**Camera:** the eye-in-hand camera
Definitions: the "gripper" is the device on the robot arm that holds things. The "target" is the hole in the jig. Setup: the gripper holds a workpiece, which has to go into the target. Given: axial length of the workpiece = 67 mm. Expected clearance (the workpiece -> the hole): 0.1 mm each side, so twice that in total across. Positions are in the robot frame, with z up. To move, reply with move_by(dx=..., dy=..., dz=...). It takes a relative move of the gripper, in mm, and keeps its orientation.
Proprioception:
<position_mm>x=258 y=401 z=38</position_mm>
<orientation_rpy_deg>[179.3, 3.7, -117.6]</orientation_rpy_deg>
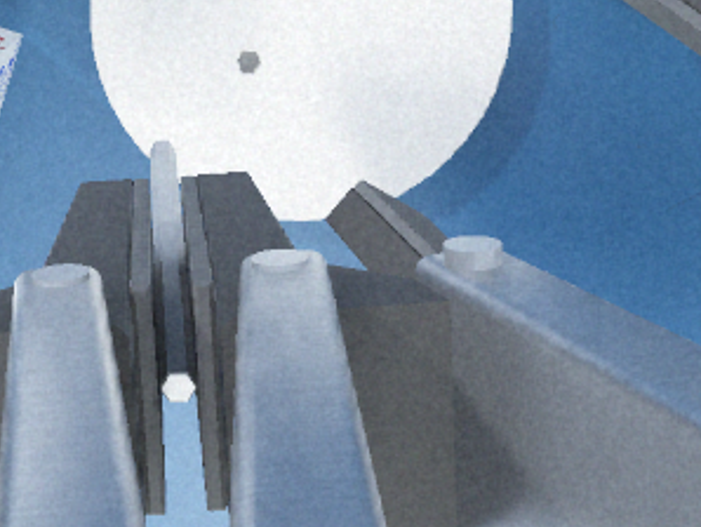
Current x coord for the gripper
258
